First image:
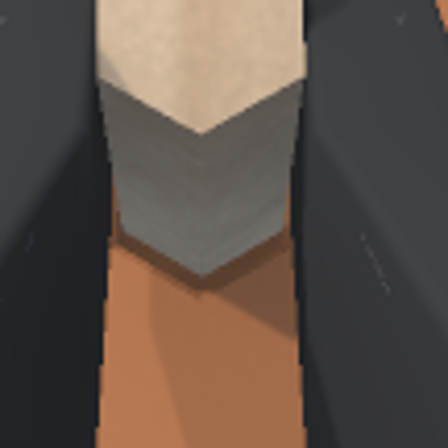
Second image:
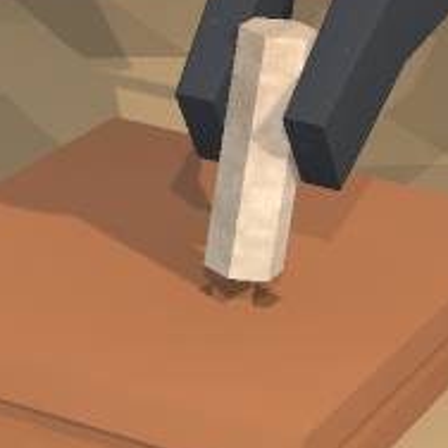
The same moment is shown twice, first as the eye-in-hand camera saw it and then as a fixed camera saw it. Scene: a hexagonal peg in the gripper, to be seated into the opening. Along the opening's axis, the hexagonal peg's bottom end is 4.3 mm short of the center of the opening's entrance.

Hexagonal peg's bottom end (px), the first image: (202, 184)
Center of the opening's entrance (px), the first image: (200, 197)
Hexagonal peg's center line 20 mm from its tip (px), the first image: (201, 116)
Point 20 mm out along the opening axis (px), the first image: (200, 132)
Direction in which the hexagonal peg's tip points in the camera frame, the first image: [0.00, 0.38, 0.92]
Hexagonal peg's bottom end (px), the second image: (243, 267)
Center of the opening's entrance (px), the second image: (240, 291)
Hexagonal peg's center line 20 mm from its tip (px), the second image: (260, 156)
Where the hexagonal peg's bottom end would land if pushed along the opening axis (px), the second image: (239, 290)
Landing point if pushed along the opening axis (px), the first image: (202, 197)
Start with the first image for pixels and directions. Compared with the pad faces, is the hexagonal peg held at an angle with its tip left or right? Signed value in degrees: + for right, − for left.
0
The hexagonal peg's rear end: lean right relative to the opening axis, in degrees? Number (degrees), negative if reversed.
0
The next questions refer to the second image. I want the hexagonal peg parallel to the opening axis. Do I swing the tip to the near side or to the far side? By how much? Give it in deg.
0 degrees
